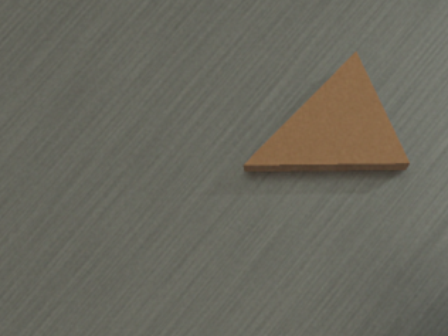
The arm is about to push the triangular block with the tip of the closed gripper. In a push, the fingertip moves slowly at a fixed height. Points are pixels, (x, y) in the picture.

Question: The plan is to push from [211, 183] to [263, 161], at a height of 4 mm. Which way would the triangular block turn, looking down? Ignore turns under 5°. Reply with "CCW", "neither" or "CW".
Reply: neither
